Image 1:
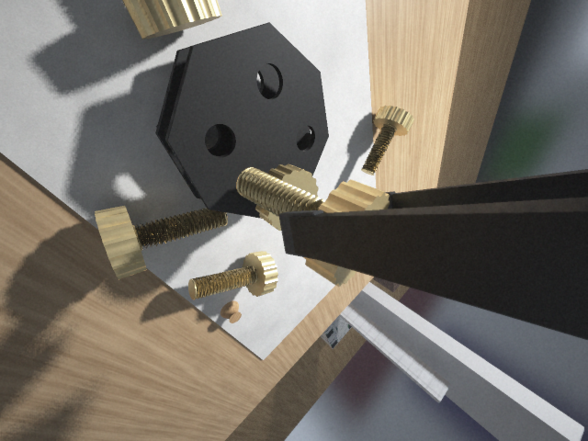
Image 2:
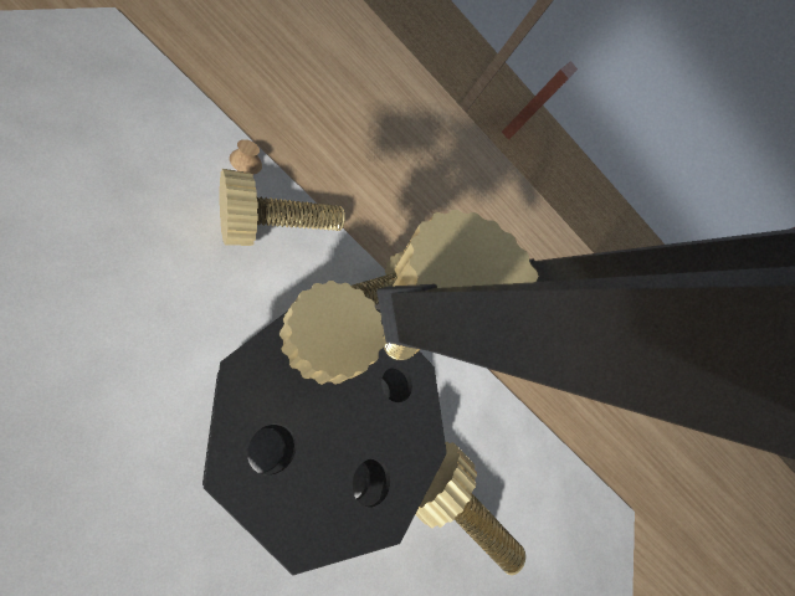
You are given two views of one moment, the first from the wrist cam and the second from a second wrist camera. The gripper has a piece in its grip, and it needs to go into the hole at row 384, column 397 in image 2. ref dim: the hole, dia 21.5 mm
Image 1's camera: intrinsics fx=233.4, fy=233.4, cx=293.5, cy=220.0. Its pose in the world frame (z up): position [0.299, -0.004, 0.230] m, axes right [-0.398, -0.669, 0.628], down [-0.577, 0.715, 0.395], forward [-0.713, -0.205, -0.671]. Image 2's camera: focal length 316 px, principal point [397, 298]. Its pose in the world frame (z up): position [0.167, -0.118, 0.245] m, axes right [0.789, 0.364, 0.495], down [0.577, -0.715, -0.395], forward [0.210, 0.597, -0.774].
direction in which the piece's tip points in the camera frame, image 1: [-0.75, -0.42, 0.51]
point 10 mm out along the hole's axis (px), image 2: [405, 381]
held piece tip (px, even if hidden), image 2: [399, 343]
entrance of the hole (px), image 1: [221, 141]
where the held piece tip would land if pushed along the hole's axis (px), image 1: [229, 171]
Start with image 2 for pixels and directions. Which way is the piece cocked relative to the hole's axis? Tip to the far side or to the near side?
far side
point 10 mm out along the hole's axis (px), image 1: [227, 143]
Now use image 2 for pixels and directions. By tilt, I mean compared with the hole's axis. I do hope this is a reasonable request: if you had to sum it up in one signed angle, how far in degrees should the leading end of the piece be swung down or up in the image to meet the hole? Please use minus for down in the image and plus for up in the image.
+5°
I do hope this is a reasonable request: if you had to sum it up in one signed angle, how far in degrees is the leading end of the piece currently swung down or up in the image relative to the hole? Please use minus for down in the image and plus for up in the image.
-5°
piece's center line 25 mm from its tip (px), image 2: [415, 327]
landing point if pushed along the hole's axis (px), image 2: [377, 355]
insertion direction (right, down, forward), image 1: [-0.63, -0.39, 0.67]
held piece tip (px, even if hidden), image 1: [248, 181]
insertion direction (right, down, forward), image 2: [-0.50, 0.39, 0.77]
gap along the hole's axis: 27.1 mm
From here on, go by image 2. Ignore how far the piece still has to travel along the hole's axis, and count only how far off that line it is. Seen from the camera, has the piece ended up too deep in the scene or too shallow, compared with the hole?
Too shallow
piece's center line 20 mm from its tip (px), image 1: [270, 193]
